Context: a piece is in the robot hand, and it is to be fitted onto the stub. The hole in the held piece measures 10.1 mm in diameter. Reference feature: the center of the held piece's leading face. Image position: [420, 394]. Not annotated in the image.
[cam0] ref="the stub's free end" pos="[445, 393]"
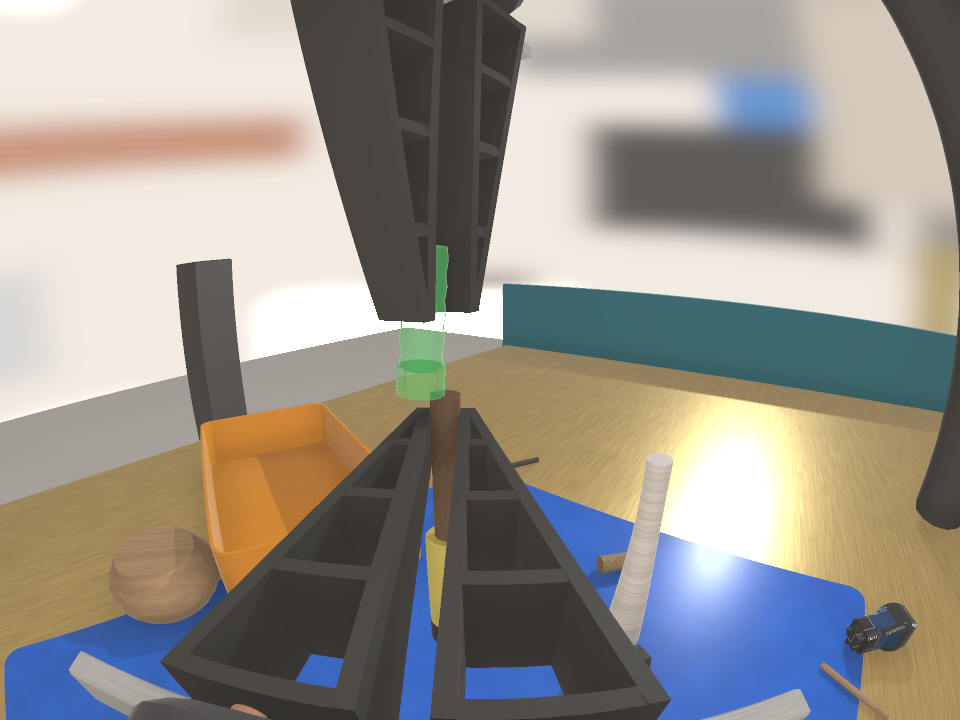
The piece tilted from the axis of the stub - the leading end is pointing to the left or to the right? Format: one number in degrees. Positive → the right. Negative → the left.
-2.9

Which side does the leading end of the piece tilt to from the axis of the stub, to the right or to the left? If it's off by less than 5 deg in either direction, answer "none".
none

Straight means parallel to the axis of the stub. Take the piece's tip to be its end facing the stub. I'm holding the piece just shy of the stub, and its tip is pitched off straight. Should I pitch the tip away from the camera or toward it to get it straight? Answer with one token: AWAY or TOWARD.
TOWARD

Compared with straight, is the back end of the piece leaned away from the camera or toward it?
Toward the camera
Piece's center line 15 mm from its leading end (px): [421, 346]
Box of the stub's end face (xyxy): [429, 390, 460, 397]
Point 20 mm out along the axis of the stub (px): [444, 330]
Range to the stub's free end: 14.0 cm
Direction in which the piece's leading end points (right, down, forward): [-0.06, 0.98, 0.20]

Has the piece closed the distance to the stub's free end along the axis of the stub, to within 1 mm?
Yes
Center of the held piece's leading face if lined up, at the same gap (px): [444, 391]
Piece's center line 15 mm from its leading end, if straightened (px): [419, 346]
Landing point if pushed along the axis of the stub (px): [420, 396]
